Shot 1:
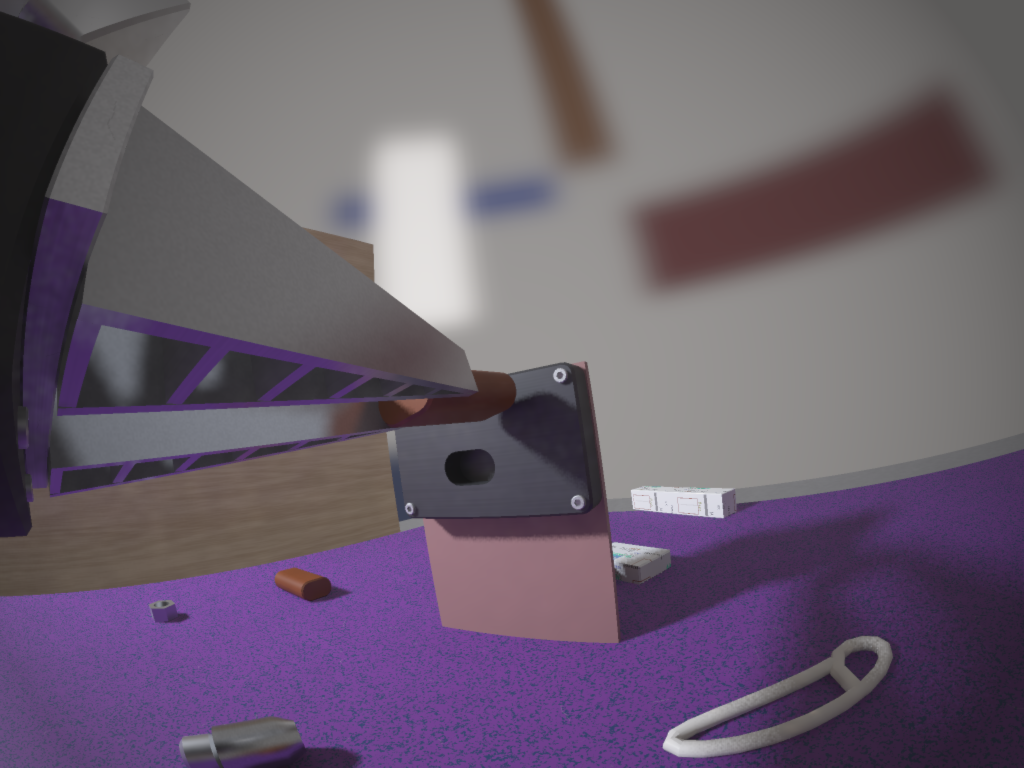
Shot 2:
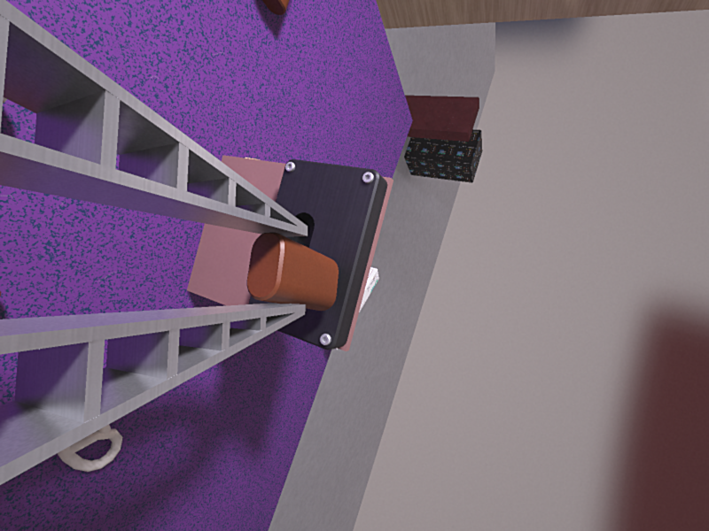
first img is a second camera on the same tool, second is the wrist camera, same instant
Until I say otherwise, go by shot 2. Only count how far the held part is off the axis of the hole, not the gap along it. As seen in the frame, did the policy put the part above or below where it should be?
Below
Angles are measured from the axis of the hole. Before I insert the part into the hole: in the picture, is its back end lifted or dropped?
Lifted
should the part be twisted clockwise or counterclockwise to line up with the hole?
clockwise
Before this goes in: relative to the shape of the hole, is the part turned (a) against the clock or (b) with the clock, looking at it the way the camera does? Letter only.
a
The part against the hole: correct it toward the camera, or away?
away
